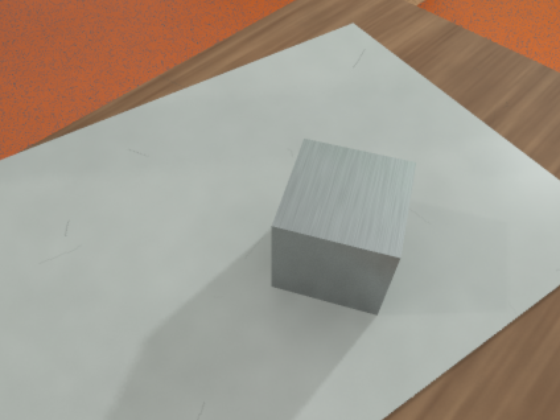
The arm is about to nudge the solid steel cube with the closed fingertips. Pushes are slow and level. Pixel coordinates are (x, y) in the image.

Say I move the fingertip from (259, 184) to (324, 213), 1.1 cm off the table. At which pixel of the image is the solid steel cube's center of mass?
(340, 227)

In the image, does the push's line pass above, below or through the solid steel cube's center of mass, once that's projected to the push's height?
Above it

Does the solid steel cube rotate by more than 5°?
Yes.
